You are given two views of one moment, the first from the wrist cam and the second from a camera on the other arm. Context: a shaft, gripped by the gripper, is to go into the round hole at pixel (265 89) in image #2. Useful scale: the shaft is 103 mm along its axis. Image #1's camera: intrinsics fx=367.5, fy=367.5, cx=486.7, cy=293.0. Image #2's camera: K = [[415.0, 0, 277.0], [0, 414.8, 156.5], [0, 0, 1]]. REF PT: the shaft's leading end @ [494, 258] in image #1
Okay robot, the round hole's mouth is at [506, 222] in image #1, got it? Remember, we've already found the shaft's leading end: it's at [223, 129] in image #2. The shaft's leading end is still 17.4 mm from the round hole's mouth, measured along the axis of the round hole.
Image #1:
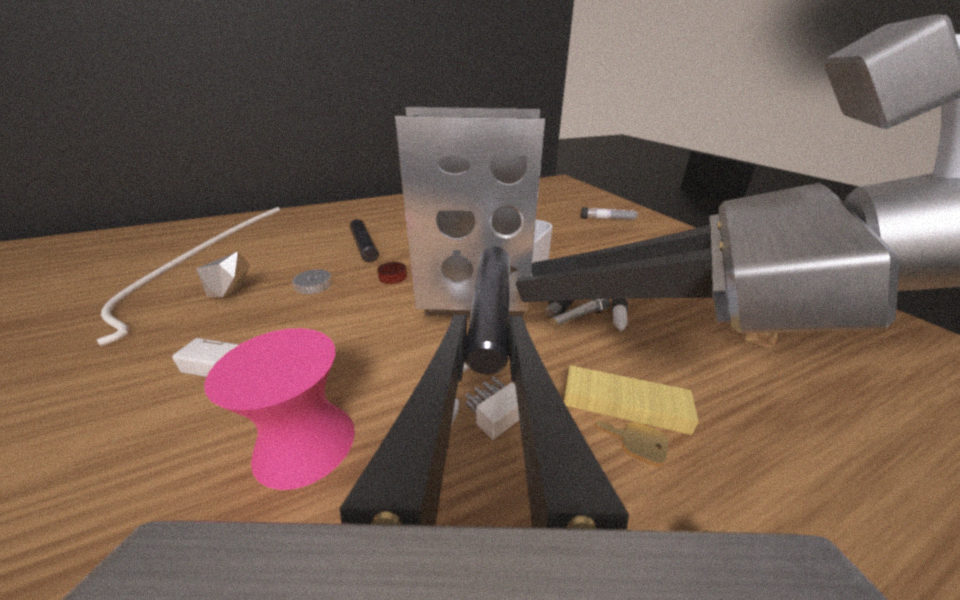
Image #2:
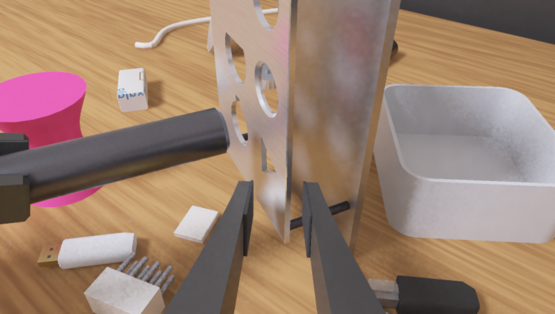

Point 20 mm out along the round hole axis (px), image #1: [507, 233]
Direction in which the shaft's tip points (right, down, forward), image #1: [0.06, -0.55, 0.83]
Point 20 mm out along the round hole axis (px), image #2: [220, 99]
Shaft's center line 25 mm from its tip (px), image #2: [168, 143]
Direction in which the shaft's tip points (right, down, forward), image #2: [0.92, -0.25, 0.29]
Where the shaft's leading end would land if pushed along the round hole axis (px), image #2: [259, 120]
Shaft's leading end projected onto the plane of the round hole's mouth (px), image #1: [494, 248]
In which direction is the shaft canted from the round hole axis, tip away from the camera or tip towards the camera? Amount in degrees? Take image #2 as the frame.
3° towards
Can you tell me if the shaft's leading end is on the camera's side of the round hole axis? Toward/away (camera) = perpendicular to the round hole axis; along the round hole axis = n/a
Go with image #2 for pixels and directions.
No
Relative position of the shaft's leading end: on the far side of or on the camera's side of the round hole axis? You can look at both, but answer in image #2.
Far side
